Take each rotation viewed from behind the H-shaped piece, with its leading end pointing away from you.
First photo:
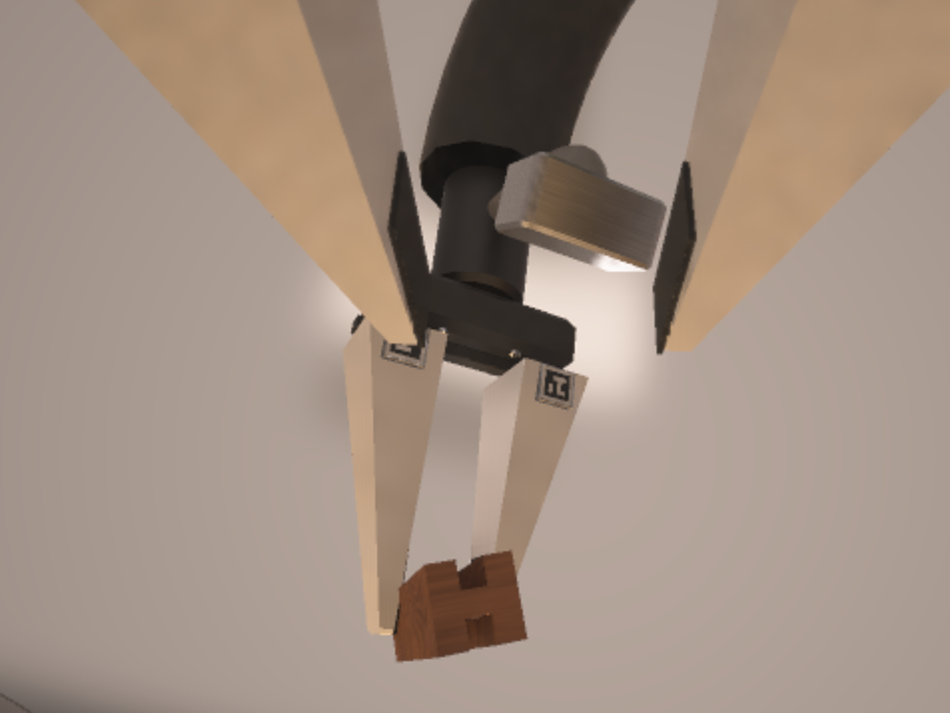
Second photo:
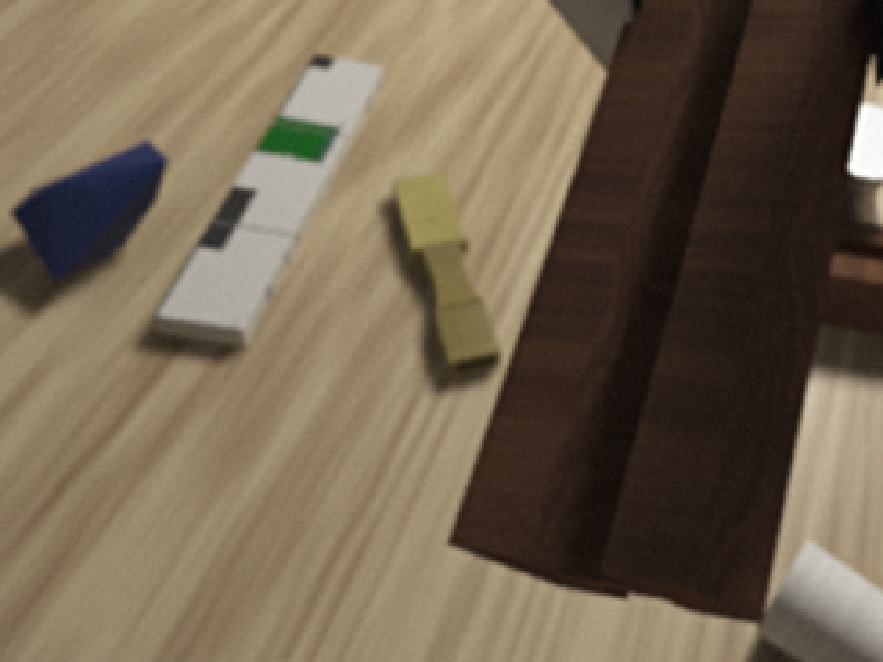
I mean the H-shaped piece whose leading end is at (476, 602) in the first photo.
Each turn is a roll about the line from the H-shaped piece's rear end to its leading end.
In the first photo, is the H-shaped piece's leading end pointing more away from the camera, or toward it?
toward

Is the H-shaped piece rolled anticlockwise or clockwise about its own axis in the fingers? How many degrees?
16° clockwise
